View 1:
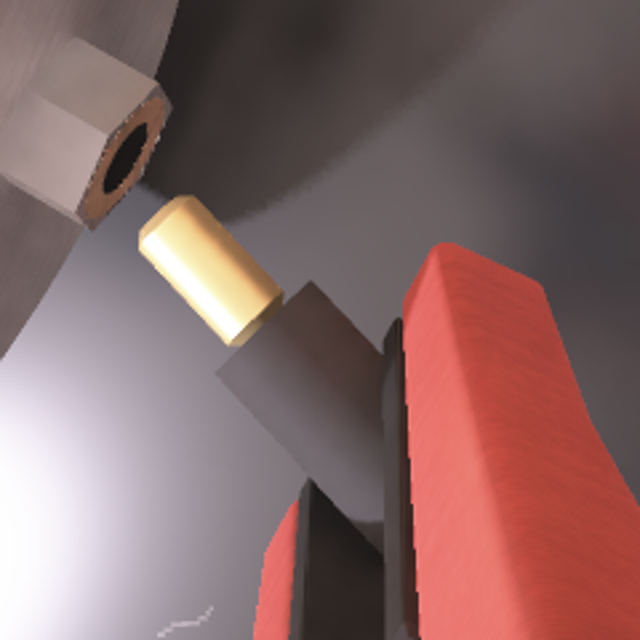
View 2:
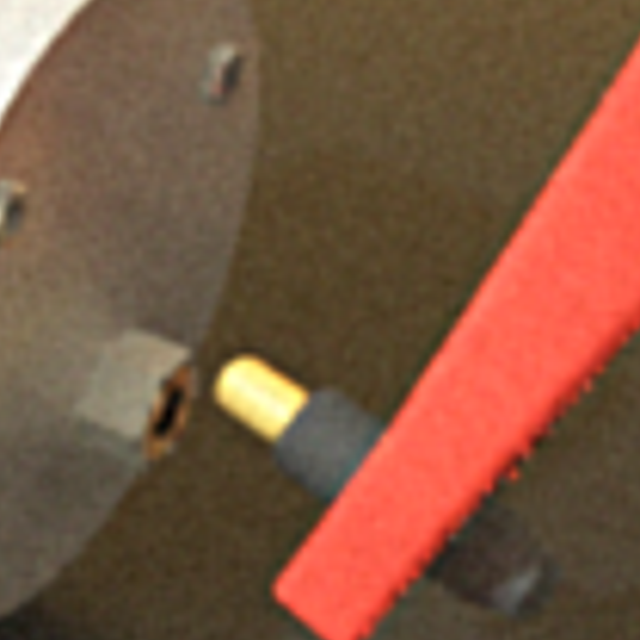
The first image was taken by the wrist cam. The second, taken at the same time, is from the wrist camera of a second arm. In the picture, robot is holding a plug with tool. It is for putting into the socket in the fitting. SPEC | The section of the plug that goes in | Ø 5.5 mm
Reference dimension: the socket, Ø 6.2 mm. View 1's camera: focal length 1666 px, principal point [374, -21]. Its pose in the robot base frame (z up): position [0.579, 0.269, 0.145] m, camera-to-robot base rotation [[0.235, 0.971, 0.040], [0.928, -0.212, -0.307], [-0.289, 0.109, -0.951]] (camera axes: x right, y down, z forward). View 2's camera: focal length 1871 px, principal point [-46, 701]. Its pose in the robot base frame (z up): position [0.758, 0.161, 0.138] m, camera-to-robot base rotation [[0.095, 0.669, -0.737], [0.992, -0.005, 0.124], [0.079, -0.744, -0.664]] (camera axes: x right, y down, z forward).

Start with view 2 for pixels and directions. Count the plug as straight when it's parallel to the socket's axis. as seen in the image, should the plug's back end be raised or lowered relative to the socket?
it should be raised.
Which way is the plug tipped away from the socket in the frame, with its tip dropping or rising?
rising
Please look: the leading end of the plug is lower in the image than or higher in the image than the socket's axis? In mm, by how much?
6 mm higher
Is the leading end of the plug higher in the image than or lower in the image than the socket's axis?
Higher
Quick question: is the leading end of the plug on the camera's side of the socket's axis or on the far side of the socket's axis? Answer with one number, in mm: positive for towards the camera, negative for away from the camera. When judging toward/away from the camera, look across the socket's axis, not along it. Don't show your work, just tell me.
3
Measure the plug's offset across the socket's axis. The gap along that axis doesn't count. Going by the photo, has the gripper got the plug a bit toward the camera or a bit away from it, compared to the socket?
A bit toward the camera, 3 mm.
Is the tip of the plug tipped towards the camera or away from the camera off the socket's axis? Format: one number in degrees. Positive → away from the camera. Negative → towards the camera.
15
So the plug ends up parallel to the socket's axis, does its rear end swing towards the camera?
No
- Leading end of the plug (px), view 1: [159, 214]
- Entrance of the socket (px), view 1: [125, 158]
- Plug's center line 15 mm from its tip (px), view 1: [302, 367]
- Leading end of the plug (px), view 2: [232, 379]
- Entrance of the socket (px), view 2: [169, 412]
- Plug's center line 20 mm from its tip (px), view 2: [374, 477]
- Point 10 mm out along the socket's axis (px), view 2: [251, 448]
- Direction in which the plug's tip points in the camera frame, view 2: [-0.61, -0.57, 0.56]
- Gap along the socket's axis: 6 mm
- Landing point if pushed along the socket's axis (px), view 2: [180, 357]
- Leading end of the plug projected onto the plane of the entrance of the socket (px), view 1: [88, 173]
